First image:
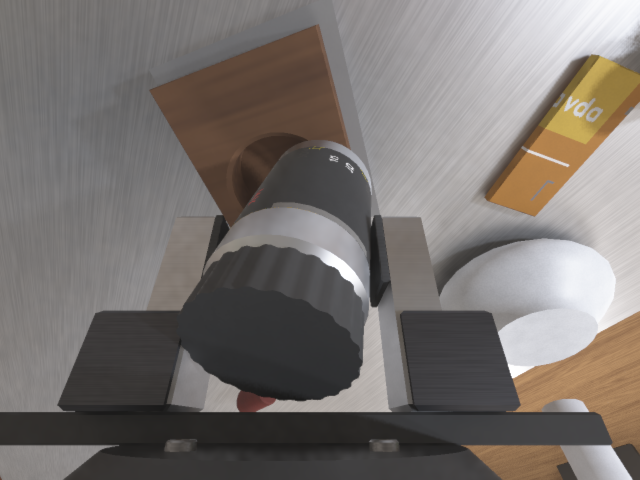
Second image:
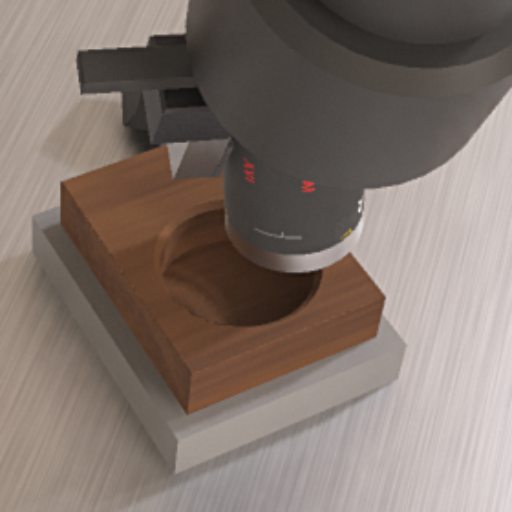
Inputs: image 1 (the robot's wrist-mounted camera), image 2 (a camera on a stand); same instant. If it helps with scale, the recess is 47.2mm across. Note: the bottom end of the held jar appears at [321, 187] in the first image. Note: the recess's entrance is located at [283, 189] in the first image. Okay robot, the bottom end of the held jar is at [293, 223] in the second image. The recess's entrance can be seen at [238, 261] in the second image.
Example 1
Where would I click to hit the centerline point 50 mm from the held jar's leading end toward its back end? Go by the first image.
[295, 266]
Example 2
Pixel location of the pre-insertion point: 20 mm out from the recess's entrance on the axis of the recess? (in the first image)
[275, 212]
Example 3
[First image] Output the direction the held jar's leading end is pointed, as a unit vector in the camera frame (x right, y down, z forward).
[0.15, -0.59, 0.80]
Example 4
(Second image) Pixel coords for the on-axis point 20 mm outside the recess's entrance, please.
[244, 216]
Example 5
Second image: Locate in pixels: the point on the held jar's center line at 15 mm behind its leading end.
[294, 190]
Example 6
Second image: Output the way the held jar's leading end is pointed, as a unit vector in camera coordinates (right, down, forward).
[0.07, 0.66, 0.75]
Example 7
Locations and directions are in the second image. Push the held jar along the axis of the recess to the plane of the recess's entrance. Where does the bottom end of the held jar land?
[290, 241]
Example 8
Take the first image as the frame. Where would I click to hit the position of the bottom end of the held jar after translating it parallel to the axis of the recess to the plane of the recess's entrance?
[322, 179]
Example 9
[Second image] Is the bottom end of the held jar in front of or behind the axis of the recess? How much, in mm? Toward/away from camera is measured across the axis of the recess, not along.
Behind, 11 mm
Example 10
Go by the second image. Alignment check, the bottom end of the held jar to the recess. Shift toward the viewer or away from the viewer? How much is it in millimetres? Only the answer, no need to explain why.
Toward, 11 mm
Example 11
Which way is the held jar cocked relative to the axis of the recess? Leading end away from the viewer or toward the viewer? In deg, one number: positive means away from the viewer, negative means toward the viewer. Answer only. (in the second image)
2
